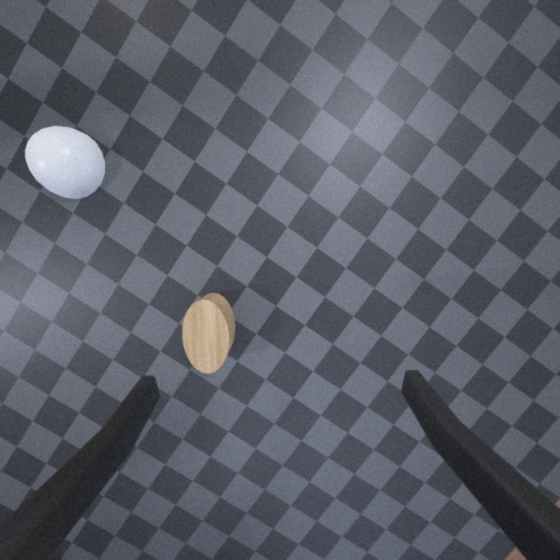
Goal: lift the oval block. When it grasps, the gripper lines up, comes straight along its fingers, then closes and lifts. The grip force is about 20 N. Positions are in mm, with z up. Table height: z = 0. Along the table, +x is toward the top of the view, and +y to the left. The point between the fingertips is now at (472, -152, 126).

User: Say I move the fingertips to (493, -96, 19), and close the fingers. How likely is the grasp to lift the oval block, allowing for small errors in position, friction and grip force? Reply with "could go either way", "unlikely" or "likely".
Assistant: unlikely
